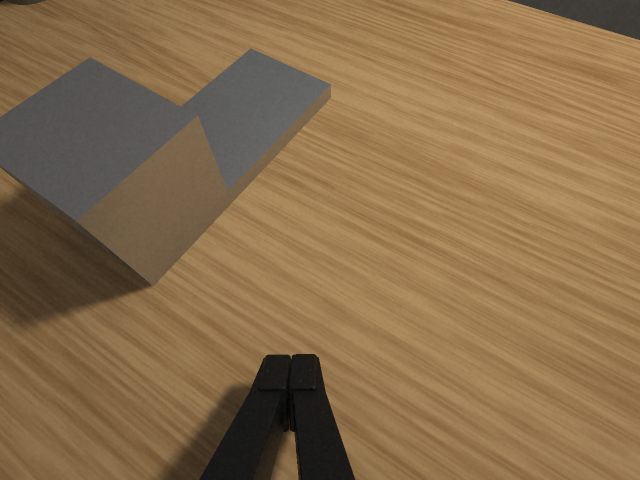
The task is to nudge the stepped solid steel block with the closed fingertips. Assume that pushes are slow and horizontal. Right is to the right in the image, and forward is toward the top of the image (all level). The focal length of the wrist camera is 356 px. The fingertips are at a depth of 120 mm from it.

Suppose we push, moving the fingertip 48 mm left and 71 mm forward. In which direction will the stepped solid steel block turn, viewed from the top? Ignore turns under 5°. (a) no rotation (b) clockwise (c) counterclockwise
a
